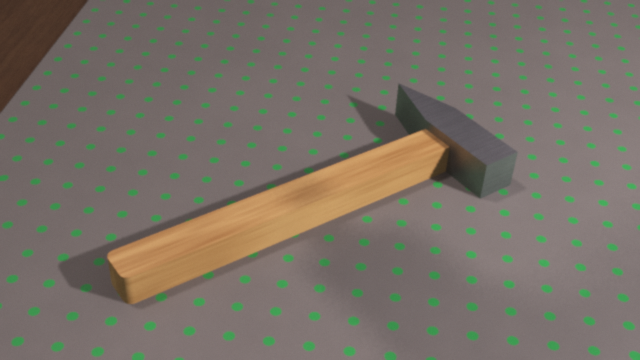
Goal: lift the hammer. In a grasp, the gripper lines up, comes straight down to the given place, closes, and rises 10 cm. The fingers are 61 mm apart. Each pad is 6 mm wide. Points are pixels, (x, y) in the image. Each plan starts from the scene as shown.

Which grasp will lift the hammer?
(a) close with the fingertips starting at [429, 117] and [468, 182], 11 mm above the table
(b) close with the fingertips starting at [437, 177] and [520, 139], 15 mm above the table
(b)
